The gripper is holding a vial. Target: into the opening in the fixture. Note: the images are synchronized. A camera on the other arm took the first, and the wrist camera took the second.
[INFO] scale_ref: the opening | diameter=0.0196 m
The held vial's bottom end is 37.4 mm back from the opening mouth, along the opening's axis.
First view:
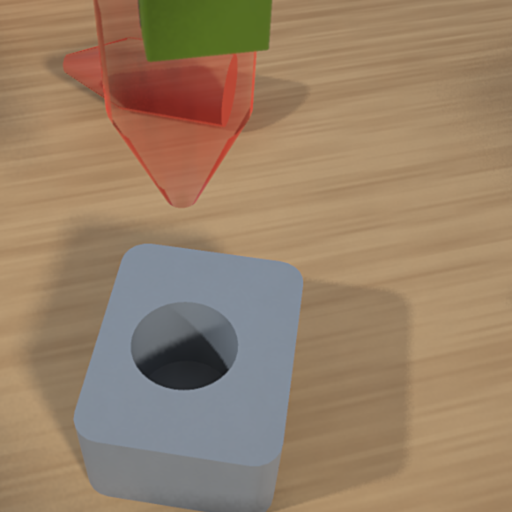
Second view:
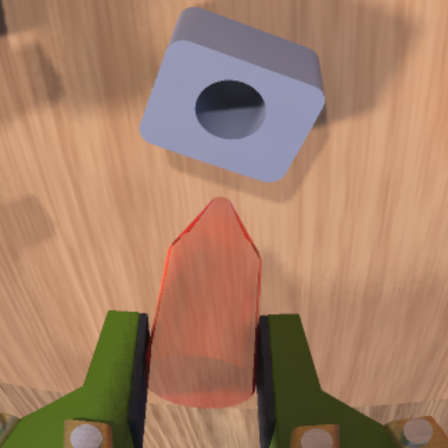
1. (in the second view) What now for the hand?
It's lined up and straight, so guide it straight in.
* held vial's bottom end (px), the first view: (181, 196)
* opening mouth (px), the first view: (184, 344)
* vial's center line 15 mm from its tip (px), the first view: (179, 113)
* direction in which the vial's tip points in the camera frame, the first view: [-0.02, 0.60, 0.80]
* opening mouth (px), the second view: (230, 110)
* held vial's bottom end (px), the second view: (220, 204)
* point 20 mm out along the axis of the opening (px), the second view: (225, 155)
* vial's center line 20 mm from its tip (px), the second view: (212, 272)
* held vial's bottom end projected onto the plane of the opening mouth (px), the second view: (231, 111)
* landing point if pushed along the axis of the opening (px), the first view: (185, 342)
